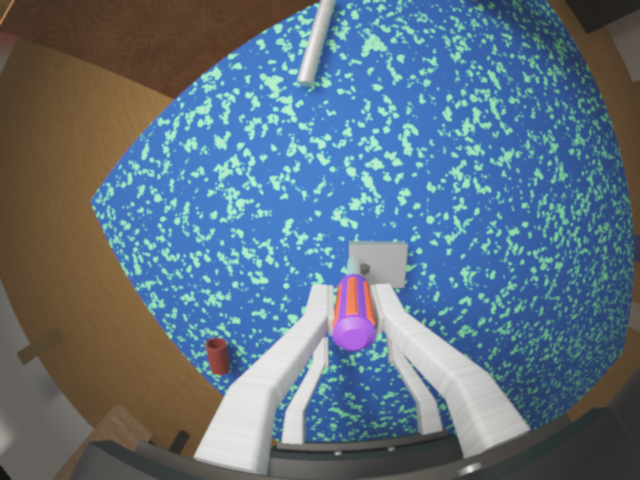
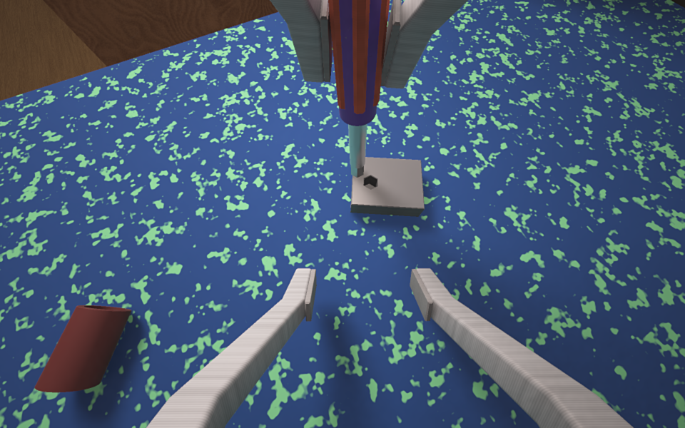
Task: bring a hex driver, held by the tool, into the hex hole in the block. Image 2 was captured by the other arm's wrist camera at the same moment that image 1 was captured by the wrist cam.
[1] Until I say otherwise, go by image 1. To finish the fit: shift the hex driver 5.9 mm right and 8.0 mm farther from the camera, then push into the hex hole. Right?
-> Not yet. Tilt the hex driver's back end 3 degrees right, pivoting on its tip. Then make that move, and push it straight in.
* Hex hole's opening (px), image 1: (364, 269)
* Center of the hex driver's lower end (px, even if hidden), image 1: (353, 261)
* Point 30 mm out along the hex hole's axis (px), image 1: (370, 286)
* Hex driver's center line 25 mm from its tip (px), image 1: (353, 273)
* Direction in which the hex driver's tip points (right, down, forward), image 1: [0.09, -0.17, 0.98]
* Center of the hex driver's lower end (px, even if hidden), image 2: (357, 172)
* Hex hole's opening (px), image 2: (370, 182)
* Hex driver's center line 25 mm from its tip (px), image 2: (357, 144)
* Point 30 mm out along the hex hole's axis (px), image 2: (378, 149)
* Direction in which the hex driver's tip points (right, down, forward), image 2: [0.06, 0.38, 0.92]
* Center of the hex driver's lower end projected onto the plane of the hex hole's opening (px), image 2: (357, 172)
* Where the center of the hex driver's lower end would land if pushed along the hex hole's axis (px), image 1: (353, 261)
